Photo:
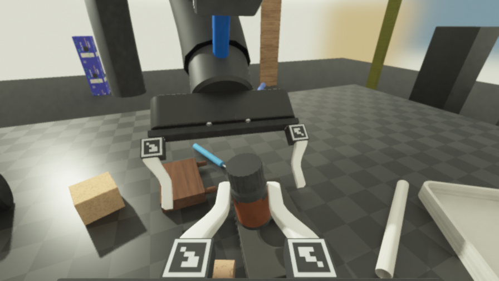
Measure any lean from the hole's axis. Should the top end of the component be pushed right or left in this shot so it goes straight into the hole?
Right.

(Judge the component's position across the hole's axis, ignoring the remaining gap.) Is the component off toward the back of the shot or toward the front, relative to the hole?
Toward the front

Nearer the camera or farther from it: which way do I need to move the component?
Farther from it.

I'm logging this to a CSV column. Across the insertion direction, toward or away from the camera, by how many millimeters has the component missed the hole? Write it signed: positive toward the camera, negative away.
1.8

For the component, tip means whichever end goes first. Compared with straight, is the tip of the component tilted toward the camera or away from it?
The tip is tilted 4° away from the camera.

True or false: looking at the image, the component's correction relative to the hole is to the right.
True

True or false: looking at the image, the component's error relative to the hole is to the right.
False
